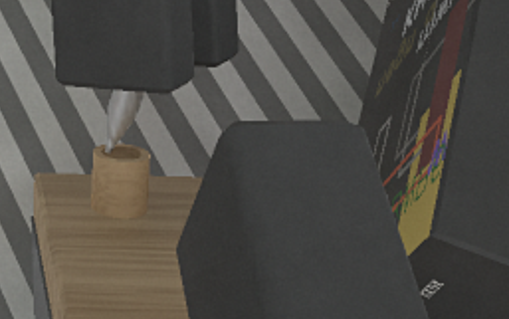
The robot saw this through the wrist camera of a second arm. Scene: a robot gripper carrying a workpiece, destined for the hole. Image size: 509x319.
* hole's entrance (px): (121, 152)
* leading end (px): (107, 152)
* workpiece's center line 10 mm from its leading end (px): (126, 99)
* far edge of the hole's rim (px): (121, 146)
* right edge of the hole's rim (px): (141, 154)
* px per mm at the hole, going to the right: 5.9
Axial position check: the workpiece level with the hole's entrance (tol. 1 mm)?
yes
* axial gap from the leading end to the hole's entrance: 0.5 mm
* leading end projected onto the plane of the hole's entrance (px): (107, 155)
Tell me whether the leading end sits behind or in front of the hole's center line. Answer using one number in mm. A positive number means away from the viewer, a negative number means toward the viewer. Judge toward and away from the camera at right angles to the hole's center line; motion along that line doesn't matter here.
-1.9
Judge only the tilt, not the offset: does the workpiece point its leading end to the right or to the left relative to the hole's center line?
left
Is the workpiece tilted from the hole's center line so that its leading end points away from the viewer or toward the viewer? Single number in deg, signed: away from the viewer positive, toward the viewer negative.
-5
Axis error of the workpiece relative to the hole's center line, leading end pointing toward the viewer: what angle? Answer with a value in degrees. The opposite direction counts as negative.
5
